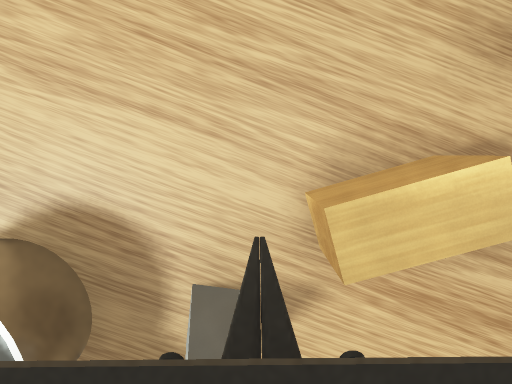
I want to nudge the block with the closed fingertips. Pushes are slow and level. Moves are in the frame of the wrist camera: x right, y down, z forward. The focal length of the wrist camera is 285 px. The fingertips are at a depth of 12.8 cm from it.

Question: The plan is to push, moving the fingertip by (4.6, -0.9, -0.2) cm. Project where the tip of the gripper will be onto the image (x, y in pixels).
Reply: (364, 228)

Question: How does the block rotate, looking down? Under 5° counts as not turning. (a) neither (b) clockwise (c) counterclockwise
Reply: a

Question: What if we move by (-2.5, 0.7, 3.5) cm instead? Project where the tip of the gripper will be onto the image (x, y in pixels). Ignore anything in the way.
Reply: (214, 248)
